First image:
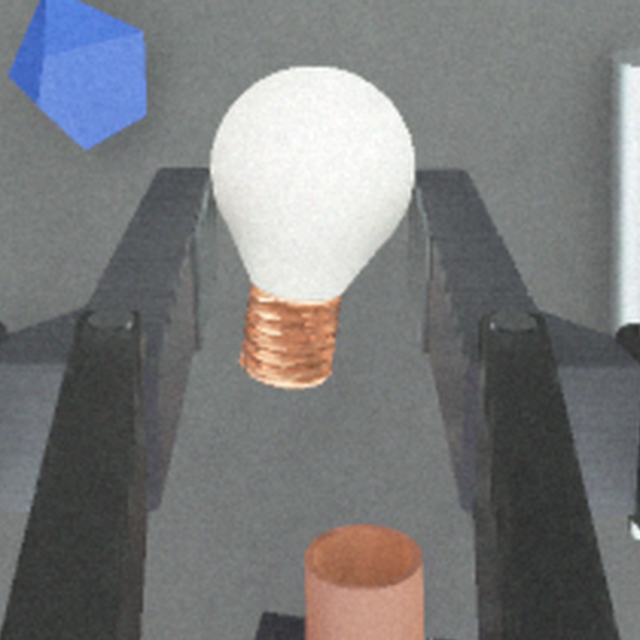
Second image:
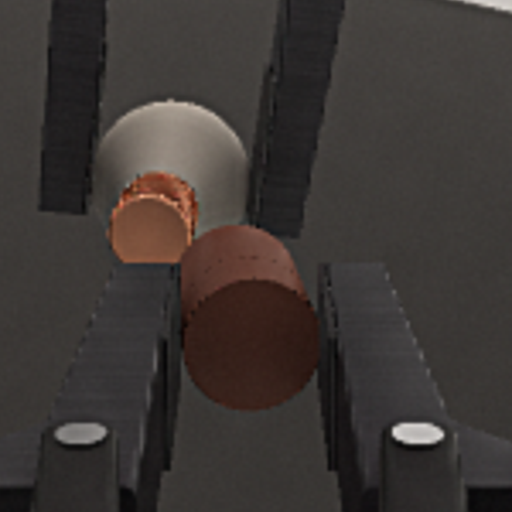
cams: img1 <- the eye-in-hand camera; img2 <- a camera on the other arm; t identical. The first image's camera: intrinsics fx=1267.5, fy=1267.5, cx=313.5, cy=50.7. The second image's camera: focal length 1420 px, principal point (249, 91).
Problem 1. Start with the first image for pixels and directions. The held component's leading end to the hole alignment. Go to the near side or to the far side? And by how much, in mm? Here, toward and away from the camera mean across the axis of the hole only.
Near side, 2.5 mm

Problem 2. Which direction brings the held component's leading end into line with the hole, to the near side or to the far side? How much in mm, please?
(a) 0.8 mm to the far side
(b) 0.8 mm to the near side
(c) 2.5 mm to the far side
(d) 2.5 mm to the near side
d

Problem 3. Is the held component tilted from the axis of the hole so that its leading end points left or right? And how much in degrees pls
Left, 9°

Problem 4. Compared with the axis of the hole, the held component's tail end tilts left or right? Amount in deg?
Right, 9°

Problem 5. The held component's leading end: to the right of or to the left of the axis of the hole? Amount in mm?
Left, 11.0 mm

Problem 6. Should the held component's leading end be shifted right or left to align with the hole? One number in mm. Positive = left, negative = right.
-11.0

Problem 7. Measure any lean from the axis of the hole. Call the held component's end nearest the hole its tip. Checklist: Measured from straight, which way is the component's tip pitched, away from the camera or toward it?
The tip is pitched 3° away from the camera.

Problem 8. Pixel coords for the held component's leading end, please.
(285, 367)

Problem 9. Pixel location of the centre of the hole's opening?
(363, 555)

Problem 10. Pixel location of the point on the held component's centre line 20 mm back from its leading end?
(302, 242)

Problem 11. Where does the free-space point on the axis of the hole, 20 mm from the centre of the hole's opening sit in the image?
(361, 431)

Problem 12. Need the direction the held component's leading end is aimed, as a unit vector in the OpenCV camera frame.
[-0.13, 0.97, 0.22]

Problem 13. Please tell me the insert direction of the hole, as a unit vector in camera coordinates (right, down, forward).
[0.02, 0.99, 0.16]

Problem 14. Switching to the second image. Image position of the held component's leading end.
(149, 235)

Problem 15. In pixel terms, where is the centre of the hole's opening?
(235, 284)

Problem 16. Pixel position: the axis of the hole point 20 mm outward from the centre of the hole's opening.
(223, 244)

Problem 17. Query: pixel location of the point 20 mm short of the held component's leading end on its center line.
(163, 199)

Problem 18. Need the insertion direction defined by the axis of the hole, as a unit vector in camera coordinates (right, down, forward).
[0.10, 0.18, -0.98]

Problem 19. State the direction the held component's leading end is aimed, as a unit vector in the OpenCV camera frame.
[-0.06, 0.22, -0.97]

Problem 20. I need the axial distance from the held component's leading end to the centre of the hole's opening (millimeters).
29.3 mm

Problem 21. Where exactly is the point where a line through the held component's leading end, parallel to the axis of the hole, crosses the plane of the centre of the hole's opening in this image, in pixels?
(156, 293)

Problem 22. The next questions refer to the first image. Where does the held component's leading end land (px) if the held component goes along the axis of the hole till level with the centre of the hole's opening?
(290, 548)
